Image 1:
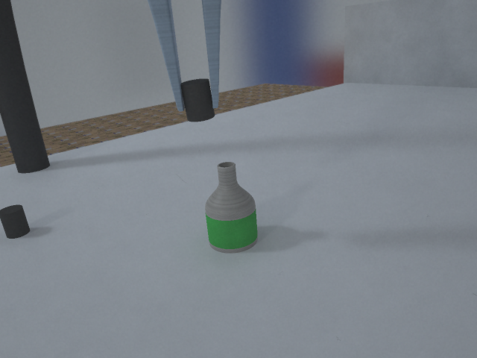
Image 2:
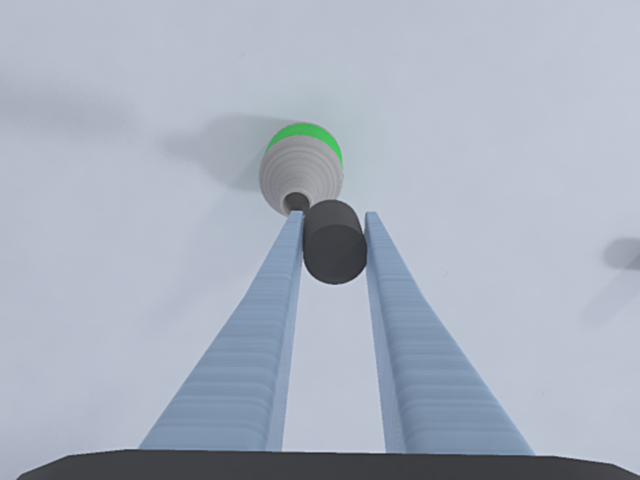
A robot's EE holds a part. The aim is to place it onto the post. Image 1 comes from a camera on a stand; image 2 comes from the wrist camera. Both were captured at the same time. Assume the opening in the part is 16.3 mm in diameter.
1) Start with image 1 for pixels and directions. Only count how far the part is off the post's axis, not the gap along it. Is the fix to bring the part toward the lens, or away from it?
Away from the lens, 7 mm.
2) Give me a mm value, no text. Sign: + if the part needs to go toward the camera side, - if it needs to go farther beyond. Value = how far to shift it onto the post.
-7
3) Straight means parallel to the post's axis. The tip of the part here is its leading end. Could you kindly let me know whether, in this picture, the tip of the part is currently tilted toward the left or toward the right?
The tip is tilted toward the right.
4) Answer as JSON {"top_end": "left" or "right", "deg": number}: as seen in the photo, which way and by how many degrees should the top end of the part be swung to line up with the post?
{"top_end": "right", "deg": 4}
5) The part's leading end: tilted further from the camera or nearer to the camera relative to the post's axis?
further
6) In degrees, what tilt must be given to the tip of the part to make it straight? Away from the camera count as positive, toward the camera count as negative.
-3°
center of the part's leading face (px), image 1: (201, 117)
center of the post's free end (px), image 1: (226, 164)
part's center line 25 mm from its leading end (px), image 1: (194, 83)
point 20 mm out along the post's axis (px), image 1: (223, 140)
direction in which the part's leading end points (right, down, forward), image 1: [0.14, 0.90, 0.42]
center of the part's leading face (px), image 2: (330, 226)
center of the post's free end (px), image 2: (296, 205)
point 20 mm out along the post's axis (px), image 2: (293, 222)
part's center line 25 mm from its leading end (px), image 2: (335, 253)
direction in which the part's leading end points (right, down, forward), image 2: [-0.05, -0.38, 0.93]
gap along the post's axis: 41 mm
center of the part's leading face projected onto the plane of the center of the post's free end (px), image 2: (331, 189)
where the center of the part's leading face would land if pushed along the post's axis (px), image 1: (207, 169)
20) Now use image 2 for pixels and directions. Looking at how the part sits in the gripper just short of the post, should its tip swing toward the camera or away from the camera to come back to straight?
Its tip should swing 4° toward the camera.
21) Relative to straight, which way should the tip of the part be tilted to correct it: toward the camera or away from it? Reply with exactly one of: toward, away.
toward
